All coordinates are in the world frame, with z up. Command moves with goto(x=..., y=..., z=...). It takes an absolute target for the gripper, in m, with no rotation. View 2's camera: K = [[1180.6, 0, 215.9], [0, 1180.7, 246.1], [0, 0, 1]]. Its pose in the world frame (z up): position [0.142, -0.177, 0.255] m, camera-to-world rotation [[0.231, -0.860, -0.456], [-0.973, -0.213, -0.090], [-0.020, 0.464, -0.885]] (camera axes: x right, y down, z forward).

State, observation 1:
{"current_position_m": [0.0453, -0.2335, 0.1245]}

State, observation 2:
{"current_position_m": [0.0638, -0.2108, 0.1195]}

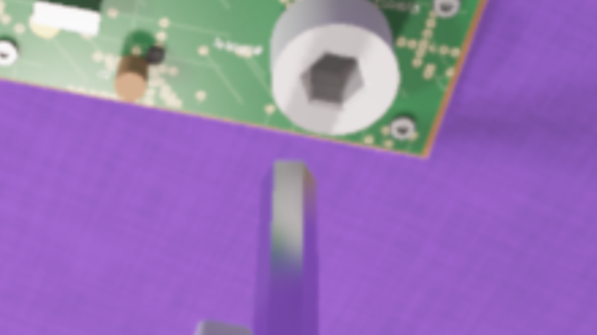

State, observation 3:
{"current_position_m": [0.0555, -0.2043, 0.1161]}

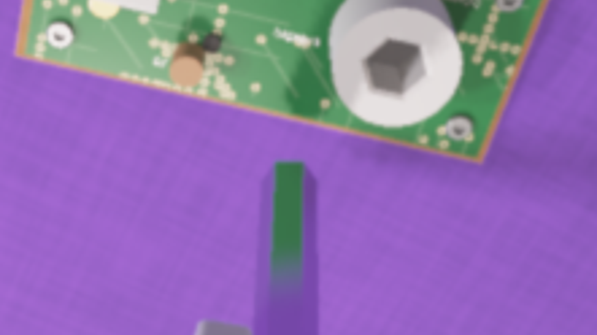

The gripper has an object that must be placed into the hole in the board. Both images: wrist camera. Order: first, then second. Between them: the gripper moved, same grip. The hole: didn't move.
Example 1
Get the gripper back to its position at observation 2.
goto(x=0.0638, y=-0.2108, z=0.1195)
